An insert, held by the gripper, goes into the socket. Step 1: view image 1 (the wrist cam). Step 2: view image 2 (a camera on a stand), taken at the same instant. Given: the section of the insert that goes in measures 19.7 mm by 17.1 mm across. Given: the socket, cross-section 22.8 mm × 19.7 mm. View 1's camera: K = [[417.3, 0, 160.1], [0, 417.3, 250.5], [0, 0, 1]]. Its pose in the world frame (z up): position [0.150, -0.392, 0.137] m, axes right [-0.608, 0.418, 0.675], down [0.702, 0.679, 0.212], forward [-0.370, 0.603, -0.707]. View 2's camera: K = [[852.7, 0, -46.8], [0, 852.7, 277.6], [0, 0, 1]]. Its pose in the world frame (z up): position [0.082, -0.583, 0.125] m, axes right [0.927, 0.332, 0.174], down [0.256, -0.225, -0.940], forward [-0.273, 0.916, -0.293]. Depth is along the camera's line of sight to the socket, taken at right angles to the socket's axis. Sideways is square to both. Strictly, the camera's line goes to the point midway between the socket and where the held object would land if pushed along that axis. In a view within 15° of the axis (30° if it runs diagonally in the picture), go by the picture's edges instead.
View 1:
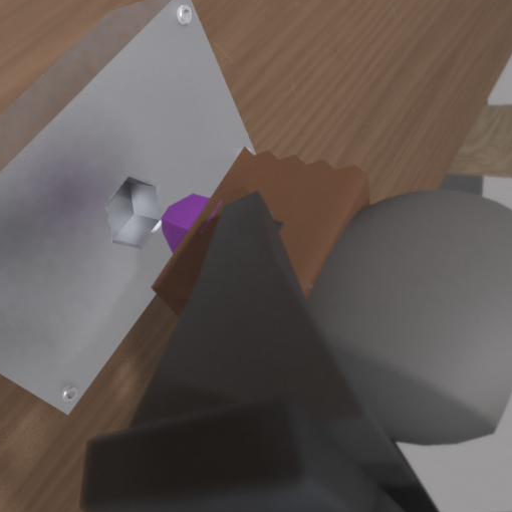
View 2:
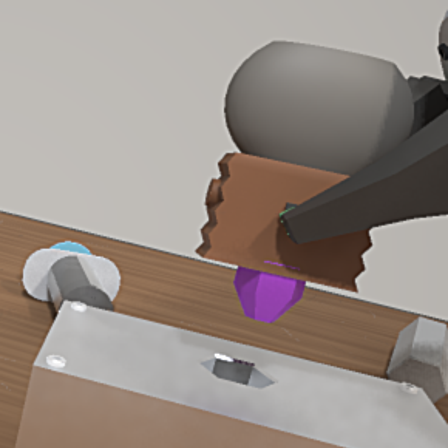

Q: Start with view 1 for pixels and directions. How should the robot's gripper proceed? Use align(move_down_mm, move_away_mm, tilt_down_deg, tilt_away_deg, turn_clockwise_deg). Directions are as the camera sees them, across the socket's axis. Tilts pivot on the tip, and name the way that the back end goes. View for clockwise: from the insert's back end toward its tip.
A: align(0.3, 3.0, -4, -7, 5)
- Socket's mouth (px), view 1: [136, 212]
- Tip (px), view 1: [170, 219]
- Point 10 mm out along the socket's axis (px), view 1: [157, 217]
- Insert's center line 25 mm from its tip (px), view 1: [248, 246]
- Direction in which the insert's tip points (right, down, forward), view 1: [-0.73, -0.30, 0.61]
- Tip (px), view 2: [259, 318]
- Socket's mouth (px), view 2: [237, 370]
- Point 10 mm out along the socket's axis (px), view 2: [246, 340]
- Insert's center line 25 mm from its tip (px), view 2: [282, 235]
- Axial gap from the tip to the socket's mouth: 1.80 cm
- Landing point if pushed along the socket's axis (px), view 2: [242, 374]
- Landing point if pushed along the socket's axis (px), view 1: [129, 210]

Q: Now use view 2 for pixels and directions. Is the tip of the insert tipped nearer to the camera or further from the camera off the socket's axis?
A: Nearer

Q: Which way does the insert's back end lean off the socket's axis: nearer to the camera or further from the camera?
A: Further
